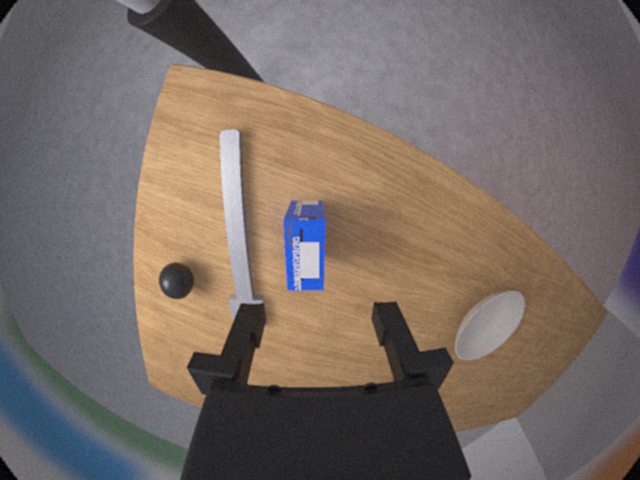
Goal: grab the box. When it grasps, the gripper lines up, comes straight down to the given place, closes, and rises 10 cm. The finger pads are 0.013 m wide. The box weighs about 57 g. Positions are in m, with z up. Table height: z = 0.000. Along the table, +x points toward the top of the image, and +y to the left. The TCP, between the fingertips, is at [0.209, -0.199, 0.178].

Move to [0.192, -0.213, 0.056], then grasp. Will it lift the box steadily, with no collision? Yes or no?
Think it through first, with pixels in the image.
Open fingertips: [300, 250] and [358, 250]
Their height above the table: 0.056 m
Way in: a finger hits the box at [297, 255].
Answer: No
